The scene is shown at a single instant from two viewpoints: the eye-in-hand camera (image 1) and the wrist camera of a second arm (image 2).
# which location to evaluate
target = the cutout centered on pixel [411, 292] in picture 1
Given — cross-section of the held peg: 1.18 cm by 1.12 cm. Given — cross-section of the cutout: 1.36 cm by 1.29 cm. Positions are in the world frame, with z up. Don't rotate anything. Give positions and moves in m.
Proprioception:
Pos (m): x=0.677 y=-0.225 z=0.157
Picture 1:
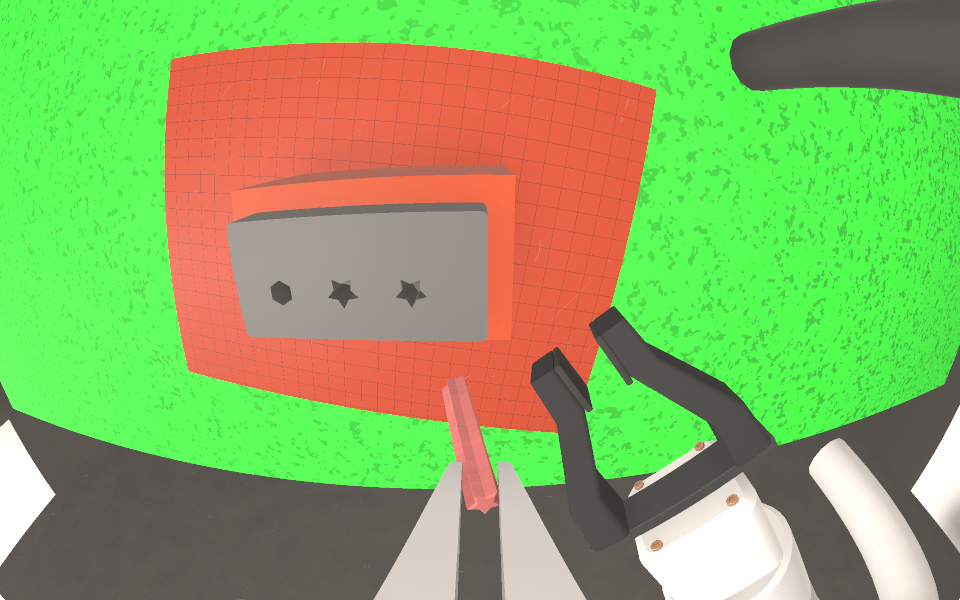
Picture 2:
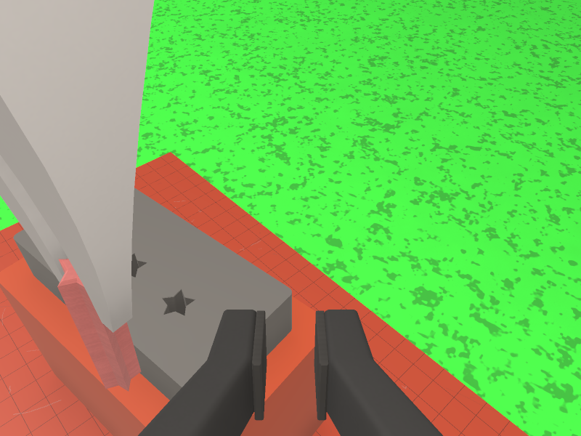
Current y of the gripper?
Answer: -0.225

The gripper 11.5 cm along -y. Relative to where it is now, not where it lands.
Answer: x=0.000 y=-0.115 z=0.000
